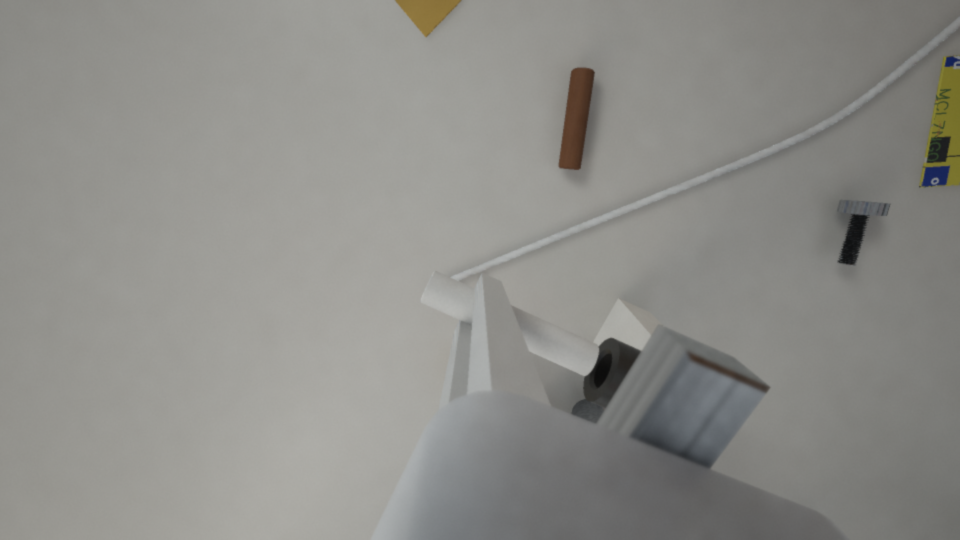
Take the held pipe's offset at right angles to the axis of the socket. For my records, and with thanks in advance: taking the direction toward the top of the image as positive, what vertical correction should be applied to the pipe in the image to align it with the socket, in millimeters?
-1.7 mm
